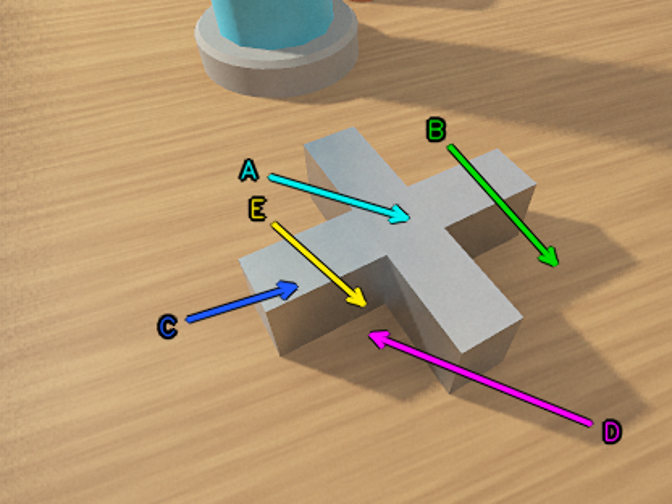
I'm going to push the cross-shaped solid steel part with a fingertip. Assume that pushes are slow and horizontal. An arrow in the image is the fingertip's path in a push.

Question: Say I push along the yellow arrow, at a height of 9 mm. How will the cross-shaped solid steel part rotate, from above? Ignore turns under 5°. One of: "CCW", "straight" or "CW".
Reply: CCW
